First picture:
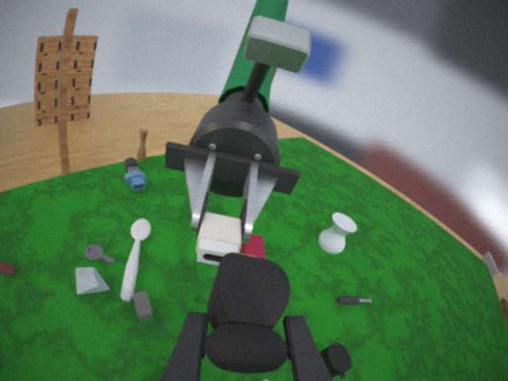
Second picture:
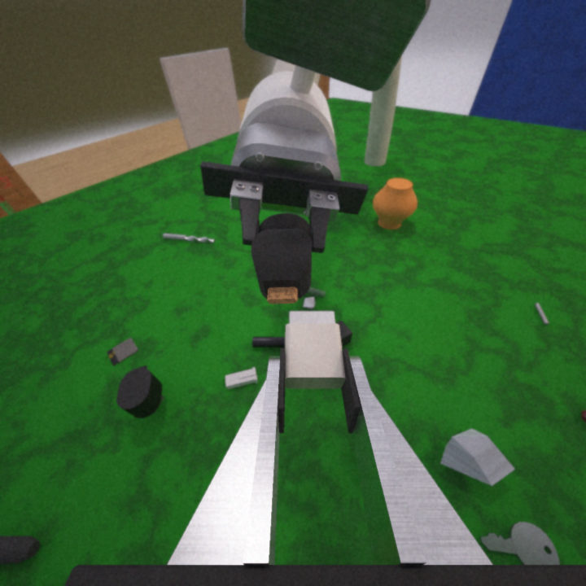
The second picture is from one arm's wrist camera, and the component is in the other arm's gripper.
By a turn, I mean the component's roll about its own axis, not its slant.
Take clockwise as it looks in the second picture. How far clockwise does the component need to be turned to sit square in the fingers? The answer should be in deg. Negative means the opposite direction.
11
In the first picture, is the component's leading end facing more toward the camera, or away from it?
Away
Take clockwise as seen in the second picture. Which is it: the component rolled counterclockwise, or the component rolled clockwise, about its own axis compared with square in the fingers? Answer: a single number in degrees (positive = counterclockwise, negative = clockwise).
11
